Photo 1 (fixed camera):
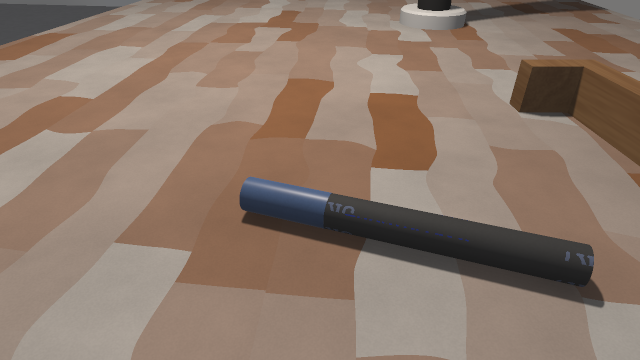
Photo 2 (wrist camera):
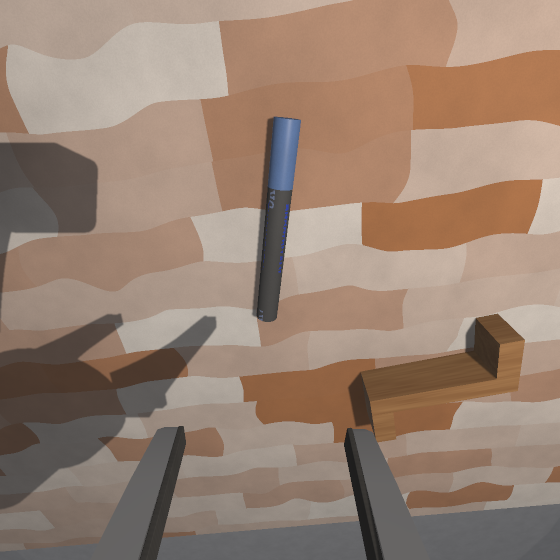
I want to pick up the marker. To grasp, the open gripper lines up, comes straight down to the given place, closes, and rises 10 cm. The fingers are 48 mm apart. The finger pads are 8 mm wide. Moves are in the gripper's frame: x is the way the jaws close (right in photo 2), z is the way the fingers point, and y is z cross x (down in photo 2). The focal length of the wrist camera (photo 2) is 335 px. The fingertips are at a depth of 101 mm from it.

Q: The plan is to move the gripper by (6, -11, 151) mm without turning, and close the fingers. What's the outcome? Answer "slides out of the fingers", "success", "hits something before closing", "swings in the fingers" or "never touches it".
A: success

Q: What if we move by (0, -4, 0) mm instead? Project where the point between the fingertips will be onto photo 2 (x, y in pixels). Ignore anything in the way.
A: (266, 425)

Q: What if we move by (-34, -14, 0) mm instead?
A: (142, 399)

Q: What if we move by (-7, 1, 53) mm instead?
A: (251, 330)

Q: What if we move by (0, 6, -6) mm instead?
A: (265, 464)
